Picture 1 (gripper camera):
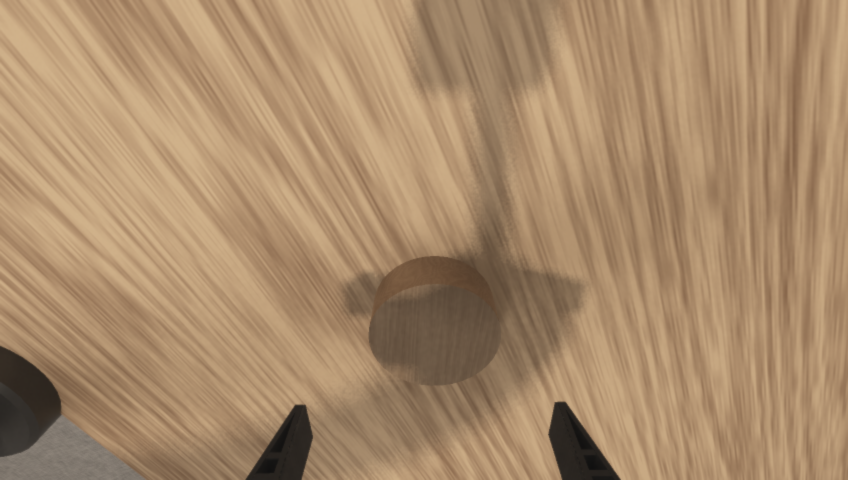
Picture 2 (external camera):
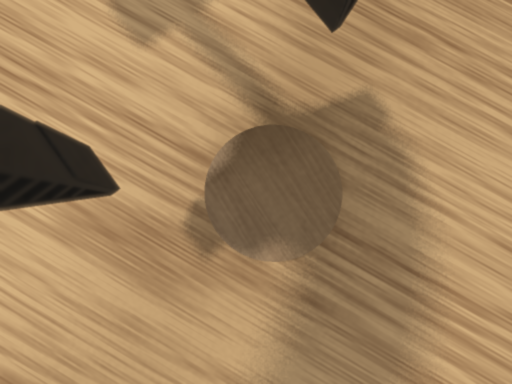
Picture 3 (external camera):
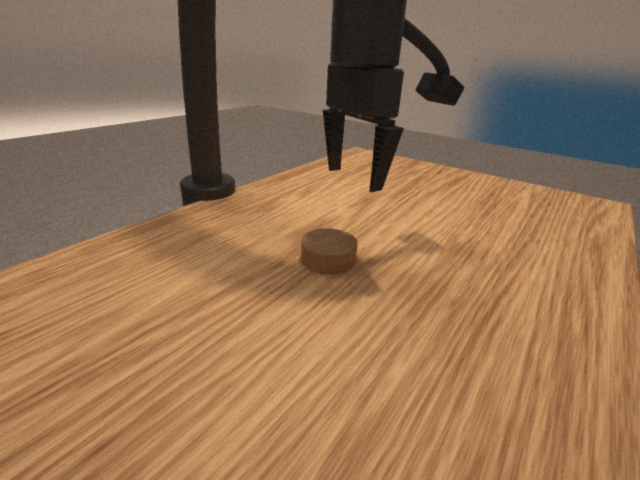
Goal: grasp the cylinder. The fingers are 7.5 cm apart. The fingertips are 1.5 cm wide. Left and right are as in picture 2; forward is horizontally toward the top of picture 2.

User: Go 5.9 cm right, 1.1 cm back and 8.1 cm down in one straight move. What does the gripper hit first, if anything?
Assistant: The cylinder
